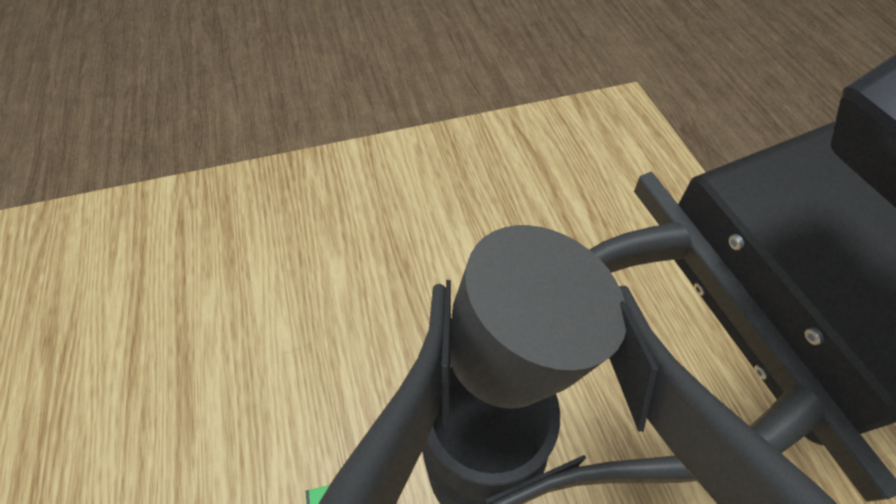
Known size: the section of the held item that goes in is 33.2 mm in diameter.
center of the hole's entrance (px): [490, 409]
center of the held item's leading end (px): [501, 354]
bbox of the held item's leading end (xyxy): [448, 307, 553, 408]
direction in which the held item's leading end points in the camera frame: [-0.24, 0.61, 0.76]
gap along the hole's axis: 26 mm
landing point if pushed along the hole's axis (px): [495, 388]
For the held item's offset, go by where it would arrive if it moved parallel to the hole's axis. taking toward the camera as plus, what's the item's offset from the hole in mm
-6 mm
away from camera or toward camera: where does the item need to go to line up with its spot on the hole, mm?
toward camera, 6 mm
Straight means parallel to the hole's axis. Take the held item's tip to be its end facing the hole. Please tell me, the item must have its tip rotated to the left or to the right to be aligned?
To the right.
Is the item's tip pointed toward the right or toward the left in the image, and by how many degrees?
Toward the left, 14°
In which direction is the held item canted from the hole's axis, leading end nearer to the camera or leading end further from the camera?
nearer
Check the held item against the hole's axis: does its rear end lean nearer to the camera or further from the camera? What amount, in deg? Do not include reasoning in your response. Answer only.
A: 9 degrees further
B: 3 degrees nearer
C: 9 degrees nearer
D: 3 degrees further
A
